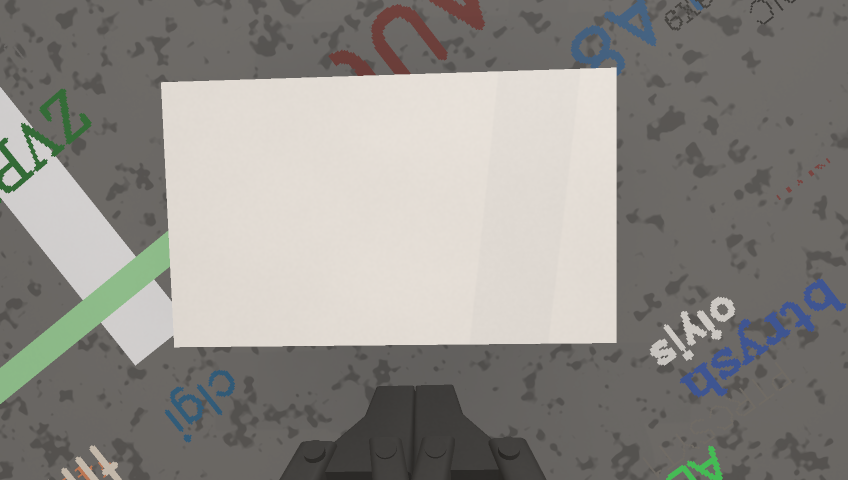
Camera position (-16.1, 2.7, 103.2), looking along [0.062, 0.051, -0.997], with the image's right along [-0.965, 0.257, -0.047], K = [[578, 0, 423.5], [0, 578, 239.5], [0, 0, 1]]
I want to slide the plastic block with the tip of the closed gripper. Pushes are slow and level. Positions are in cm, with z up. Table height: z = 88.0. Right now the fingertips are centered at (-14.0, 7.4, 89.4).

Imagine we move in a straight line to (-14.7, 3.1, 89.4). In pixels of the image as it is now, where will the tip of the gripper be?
(400, 231)

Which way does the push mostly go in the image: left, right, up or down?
up

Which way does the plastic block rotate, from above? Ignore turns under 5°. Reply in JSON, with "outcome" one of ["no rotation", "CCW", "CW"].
{"outcome": "no rotation"}
